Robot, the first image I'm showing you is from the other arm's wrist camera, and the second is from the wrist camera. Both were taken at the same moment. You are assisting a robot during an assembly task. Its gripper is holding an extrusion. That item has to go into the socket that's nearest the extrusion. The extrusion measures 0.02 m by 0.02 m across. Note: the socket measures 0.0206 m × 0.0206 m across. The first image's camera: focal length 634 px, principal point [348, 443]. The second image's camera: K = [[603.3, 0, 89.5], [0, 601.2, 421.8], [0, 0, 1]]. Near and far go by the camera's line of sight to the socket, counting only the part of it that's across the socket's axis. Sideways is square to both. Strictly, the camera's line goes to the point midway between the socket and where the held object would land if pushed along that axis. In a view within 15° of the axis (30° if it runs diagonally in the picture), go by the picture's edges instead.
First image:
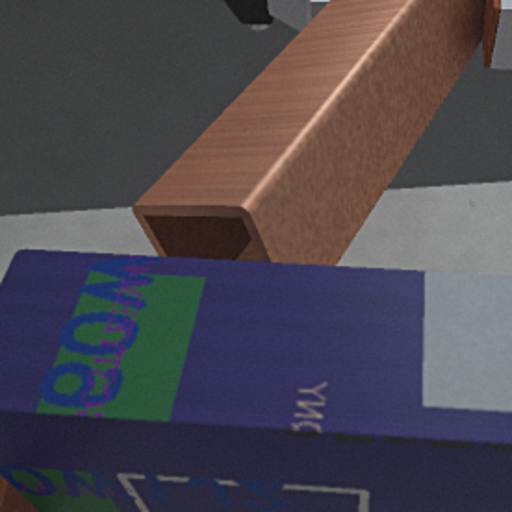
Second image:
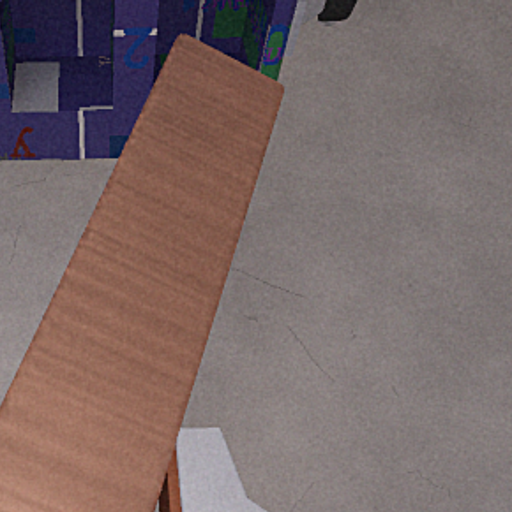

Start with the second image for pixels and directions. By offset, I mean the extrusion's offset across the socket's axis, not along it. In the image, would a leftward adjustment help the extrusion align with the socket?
No
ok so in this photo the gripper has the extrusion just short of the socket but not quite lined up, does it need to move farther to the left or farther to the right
farther to the right
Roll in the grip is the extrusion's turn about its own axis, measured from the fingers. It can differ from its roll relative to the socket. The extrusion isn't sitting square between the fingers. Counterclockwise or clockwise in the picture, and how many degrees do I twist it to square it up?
Counterclockwise, 17°
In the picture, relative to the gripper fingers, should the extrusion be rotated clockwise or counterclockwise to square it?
It should be rotated counterclockwise.
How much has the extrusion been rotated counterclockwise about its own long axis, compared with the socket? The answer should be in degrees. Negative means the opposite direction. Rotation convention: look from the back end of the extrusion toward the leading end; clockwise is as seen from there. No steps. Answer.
-17
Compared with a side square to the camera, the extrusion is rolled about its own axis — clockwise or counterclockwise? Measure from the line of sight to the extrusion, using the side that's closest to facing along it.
clockwise
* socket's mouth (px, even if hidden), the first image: [180, 343]
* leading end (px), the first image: [217, 268]
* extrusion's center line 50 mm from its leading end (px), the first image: [359, 87]
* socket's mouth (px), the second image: [209, 55]
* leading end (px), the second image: [207, 110]
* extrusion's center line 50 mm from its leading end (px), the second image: [123, 323]
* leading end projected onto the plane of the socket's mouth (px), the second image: [199, 63]
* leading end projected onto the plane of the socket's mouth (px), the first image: [196, 351]
